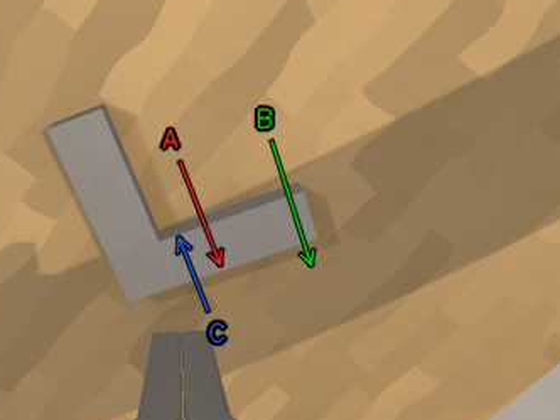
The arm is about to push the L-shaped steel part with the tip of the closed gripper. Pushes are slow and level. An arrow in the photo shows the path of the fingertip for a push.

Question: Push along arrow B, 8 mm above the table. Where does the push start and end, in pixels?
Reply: From (271, 140) to (311, 264)

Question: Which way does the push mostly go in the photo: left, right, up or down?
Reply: down

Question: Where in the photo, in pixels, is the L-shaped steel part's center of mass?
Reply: (169, 219)

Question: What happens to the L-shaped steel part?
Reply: It slides, and turns clockwise by about 35° (seen from above).
